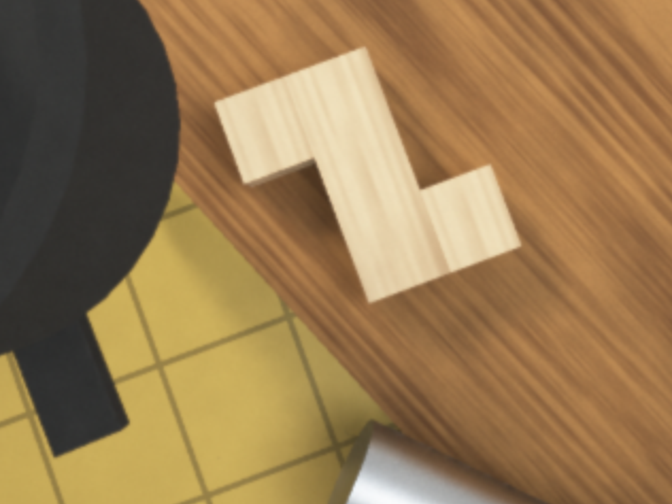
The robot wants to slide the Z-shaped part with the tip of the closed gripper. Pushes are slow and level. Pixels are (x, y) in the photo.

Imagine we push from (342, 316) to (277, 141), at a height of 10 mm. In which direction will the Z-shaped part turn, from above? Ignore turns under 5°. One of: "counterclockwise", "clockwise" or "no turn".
clockwise
